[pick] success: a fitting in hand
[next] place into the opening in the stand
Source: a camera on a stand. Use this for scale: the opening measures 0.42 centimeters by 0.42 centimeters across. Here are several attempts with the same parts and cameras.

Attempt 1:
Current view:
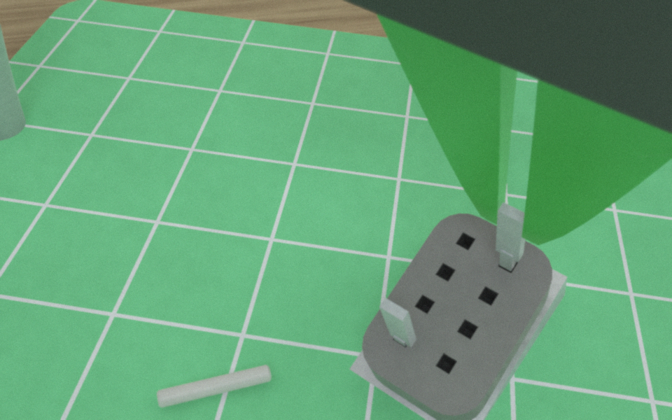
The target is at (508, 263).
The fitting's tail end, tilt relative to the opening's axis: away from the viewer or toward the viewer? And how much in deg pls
0°
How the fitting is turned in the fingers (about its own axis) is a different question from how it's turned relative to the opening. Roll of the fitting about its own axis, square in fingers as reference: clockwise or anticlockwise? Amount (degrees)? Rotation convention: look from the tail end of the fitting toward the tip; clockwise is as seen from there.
0°
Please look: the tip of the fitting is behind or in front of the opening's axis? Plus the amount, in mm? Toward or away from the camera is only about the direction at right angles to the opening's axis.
0 mm
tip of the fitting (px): (508, 263)

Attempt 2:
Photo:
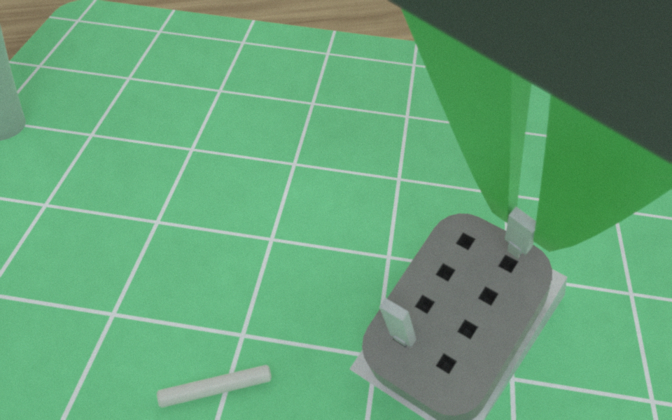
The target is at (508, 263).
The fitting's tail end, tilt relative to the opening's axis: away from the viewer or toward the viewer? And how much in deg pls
10° toward
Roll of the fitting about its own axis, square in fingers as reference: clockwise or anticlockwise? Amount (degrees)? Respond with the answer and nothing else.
0°
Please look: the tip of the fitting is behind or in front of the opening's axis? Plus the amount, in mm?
3 mm behind
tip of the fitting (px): (516, 250)

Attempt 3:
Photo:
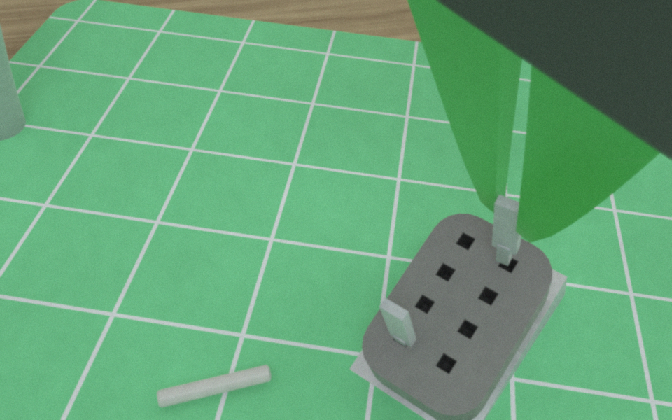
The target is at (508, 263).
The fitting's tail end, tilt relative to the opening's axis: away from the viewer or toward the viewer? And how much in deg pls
1° away
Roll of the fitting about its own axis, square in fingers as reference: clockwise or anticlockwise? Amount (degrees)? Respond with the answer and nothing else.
20° anticlockwise
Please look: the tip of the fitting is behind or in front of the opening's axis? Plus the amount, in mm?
1 mm behind
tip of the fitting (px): (504, 258)

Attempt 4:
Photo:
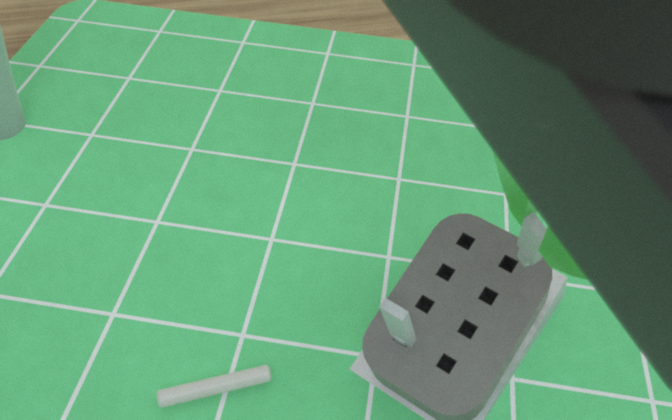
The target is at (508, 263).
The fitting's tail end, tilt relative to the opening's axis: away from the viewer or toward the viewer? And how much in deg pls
9° toward
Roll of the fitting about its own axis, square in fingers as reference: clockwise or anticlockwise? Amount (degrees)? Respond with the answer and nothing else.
0°
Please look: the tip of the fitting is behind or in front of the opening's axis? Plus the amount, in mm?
1 mm in front
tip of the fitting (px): (526, 258)

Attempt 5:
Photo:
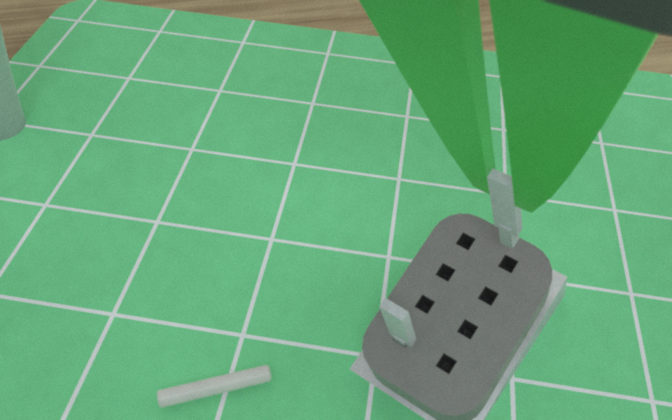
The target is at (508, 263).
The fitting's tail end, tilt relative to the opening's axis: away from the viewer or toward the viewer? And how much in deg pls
3° away
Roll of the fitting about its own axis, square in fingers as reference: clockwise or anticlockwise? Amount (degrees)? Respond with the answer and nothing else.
0°
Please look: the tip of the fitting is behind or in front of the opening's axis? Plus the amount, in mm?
4 mm behind
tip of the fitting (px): (509, 240)

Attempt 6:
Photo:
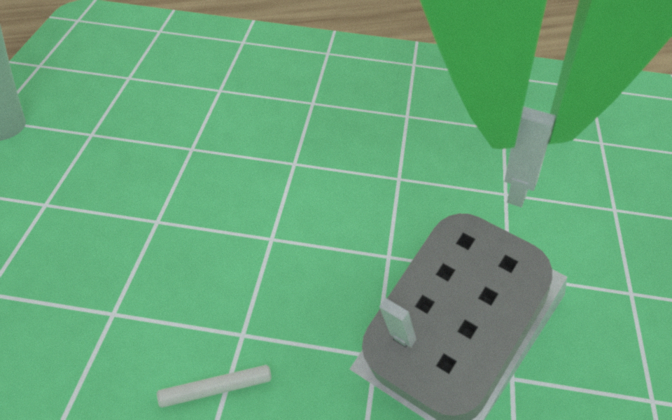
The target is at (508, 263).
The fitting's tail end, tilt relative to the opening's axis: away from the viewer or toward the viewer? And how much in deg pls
3° away
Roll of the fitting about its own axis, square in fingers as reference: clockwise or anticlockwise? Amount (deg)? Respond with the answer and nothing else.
28° clockwise
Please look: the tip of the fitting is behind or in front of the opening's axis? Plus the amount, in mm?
1 mm behind
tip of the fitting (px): (516, 199)

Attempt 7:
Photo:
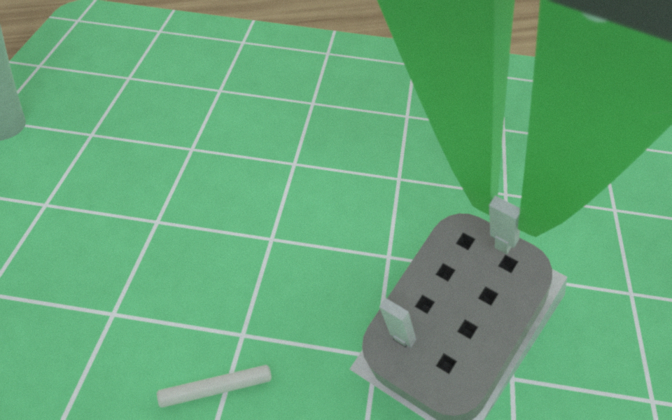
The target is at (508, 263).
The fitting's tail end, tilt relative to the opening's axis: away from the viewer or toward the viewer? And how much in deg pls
8° toward
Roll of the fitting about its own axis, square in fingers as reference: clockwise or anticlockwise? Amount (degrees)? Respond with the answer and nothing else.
0°
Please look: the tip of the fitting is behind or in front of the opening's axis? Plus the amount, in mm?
1 mm behind
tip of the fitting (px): (504, 245)

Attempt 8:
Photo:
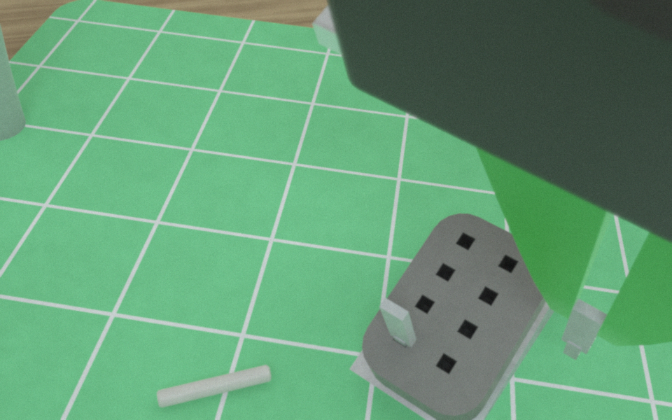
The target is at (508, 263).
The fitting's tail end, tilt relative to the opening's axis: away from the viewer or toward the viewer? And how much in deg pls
0°
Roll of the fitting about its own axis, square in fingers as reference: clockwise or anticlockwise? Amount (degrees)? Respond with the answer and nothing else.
0°
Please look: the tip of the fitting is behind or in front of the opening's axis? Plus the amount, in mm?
23 mm in front
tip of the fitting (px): (572, 350)
